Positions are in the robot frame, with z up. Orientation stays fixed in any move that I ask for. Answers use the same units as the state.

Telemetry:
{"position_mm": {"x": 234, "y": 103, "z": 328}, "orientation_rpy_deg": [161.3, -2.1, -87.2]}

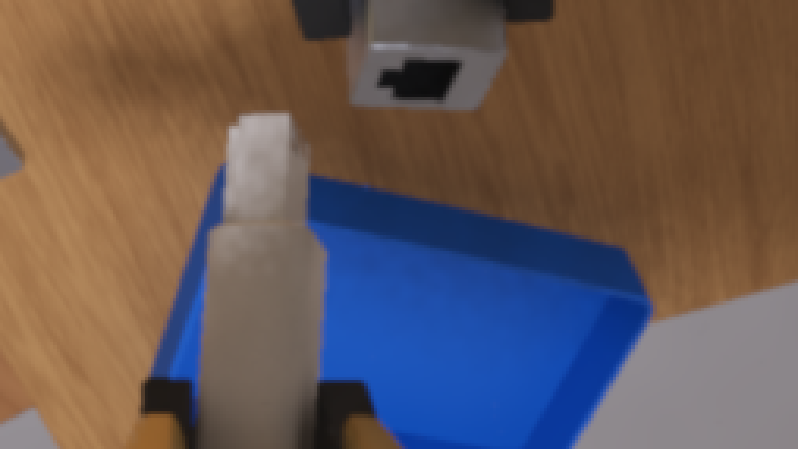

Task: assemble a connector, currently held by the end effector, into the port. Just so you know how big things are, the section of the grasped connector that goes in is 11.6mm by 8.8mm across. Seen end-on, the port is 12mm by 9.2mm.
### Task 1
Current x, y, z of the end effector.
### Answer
{"x": 234, "y": 103, "z": 328}
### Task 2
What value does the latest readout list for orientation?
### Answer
[161.3, -2.1, -87.2]
